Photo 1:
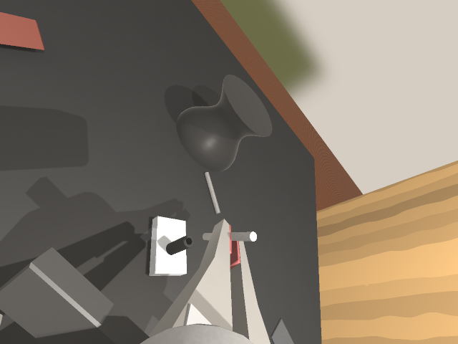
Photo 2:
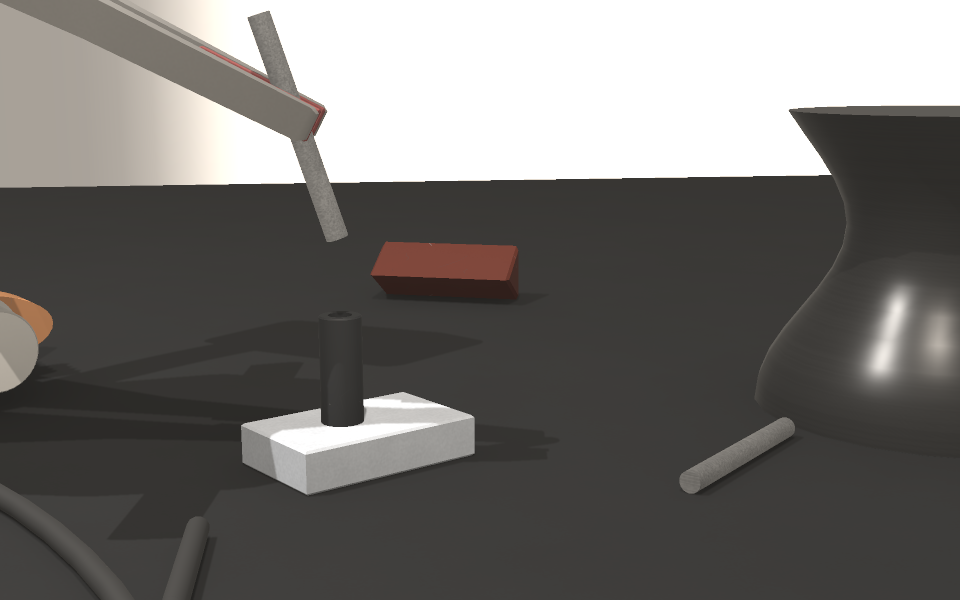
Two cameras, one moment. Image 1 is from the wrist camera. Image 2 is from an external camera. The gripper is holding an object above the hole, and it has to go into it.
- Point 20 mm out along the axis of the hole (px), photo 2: (338, 239)
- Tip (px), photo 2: (337, 238)
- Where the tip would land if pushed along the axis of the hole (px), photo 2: (339, 316)
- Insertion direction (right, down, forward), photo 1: [-0.70, 0.43, 0.57]
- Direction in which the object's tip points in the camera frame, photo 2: [0.30, 0.92, 0.23]
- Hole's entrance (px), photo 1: (189, 241)
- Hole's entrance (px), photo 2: (339, 314)
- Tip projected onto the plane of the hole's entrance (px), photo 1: (190, 242)
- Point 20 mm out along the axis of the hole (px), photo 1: (203, 235)
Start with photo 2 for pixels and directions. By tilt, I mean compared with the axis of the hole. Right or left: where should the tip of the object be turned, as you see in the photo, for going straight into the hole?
left
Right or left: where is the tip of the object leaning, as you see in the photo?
right
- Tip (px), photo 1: (205, 236)
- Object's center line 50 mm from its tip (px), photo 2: (270, 49)
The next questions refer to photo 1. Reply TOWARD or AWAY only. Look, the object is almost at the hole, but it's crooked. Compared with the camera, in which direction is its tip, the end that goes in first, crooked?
AWAY
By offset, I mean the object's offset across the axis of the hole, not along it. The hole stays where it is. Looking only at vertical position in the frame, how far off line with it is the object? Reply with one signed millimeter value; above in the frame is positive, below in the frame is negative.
-2 mm
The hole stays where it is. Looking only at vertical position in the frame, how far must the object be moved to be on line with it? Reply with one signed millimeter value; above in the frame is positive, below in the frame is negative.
+2 mm
